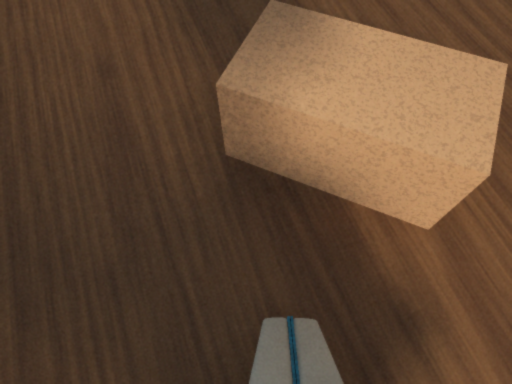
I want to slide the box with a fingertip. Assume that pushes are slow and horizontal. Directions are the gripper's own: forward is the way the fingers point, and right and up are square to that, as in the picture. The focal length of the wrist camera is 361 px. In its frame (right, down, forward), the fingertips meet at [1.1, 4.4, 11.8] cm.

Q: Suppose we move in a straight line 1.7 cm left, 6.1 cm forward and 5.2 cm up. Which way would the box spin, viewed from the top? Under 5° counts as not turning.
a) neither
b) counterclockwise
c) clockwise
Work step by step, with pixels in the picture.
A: The push goes from [289, 326] to [245, 128].
In the picture, it goes mostly up.
The center of mass is at [349, 114]. Projected to the push's height, it's at [341, 139].
The push's line passes left of the center of mass.
Pushing up, left of the center of mass, turns it clockwise.
Answer: c
